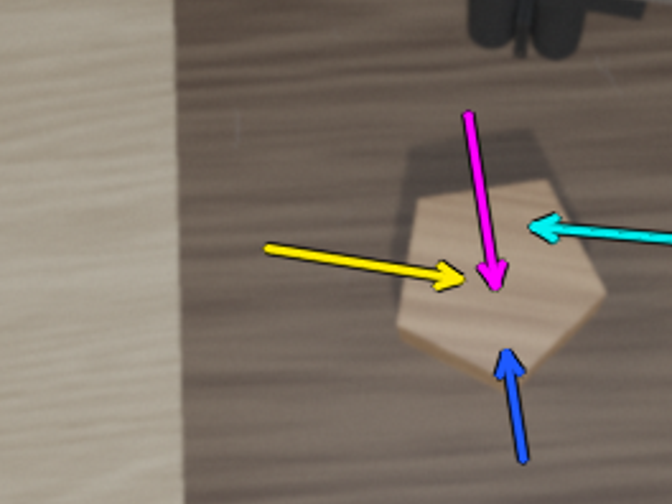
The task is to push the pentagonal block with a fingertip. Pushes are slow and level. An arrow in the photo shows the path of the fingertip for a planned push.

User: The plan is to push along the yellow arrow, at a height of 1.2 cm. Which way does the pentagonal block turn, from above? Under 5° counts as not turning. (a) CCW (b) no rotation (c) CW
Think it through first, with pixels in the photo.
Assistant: The push goes from [267, 248] to [459, 279].
In the photo, it goes mostly right.
The center of mass is at [495, 285].
The push's line passes through the center of mass.
Pushing right, through the center of mass, slides it with almost no turn.
Answer: b
